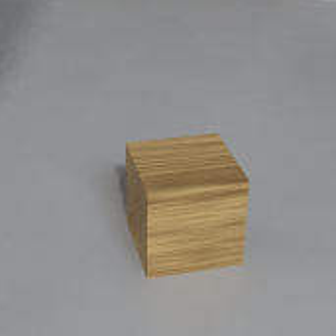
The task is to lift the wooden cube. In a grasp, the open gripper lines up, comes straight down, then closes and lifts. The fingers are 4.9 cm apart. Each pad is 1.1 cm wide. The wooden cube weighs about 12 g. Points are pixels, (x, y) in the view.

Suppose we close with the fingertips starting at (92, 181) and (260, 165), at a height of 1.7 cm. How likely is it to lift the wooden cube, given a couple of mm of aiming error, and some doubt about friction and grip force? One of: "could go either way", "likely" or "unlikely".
likely
